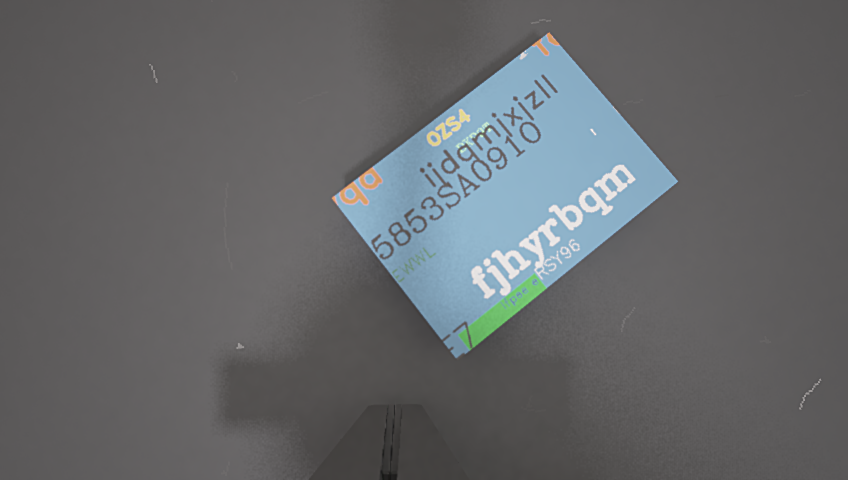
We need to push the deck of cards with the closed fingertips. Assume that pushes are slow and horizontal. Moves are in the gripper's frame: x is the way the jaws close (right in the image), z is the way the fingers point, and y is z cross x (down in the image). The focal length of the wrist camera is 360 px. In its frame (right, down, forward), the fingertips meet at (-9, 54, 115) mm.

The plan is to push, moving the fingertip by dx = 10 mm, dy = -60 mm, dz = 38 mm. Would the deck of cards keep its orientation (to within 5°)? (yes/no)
no

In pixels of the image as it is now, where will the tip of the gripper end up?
(424, 190)

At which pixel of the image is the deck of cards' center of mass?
(499, 195)
